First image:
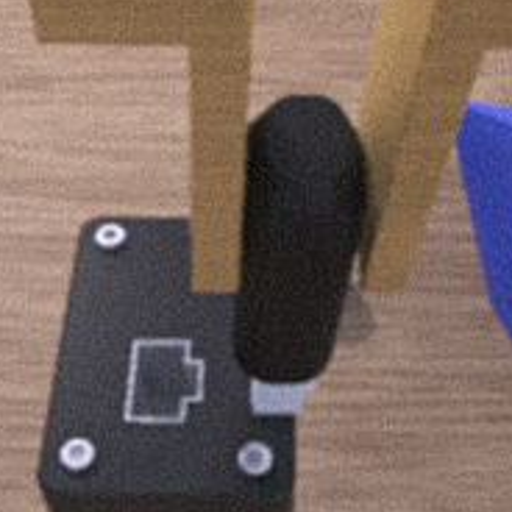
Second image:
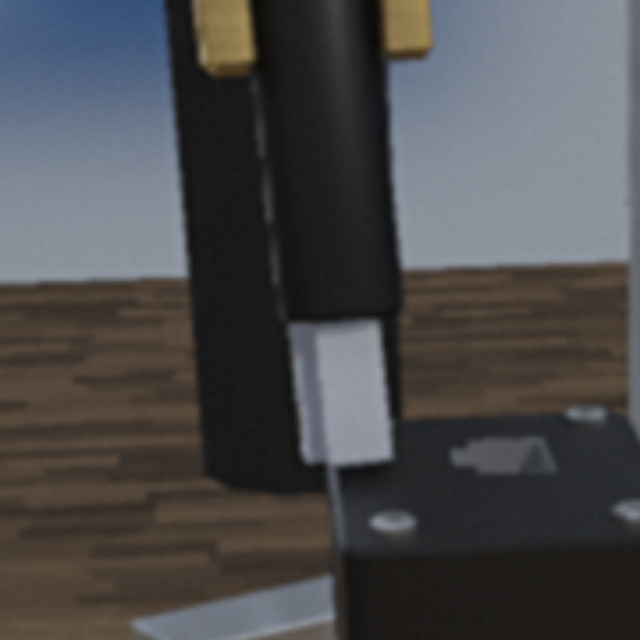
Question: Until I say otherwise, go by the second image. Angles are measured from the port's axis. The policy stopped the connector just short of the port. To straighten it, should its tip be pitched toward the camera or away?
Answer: Its tip should be pitched away from the camera.

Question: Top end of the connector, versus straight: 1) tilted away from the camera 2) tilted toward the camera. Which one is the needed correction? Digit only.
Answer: 2

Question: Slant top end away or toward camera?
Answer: toward

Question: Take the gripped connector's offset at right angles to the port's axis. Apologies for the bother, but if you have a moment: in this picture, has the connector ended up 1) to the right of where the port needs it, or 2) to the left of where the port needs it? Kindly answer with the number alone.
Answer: 2

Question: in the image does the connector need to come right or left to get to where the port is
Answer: right

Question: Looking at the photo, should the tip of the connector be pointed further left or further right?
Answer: It should be pointed further left.

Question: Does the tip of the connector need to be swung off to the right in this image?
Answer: No.

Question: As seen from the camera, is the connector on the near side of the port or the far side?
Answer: near
